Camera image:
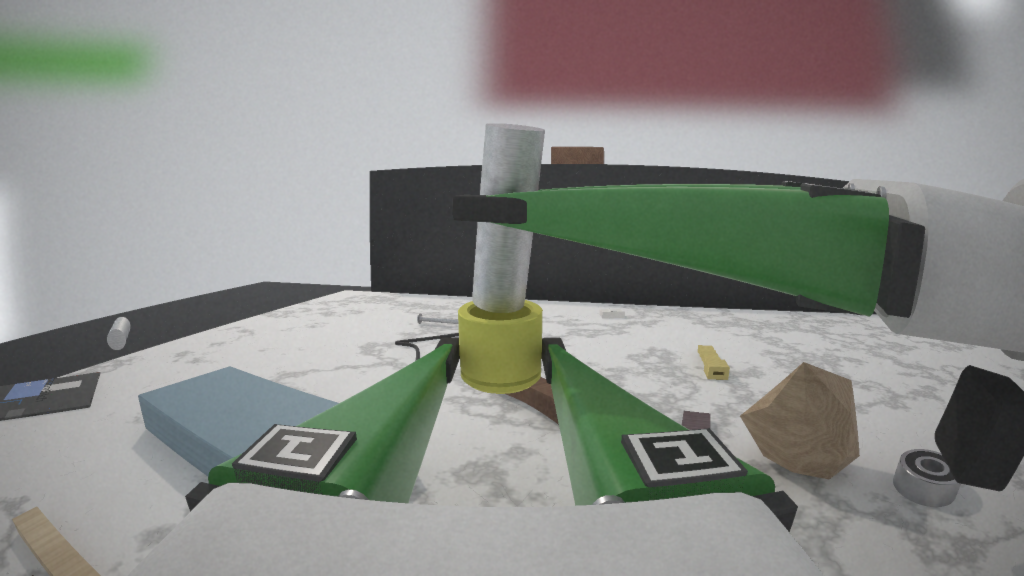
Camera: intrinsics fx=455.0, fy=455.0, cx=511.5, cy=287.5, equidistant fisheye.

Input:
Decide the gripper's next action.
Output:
Tilt the held item's back end 5° left and 10° away from the camera, pivoting on its tip. Then push it straight in.
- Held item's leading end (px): (498, 300)
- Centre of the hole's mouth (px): (500, 309)
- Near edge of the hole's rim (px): (500, 319)
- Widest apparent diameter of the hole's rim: 62 px
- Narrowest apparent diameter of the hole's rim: 19 px
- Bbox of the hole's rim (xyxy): [469, 300, 531, 319]
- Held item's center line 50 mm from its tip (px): (511, 166)
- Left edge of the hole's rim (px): (469, 309)
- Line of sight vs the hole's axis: 72°
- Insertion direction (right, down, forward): [0.00, 0.96, 0.27]
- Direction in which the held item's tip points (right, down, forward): [-0.10, 0.90, 0.42]
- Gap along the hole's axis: 3 mm
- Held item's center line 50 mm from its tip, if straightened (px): (497, 164)
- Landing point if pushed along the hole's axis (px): (498, 308)
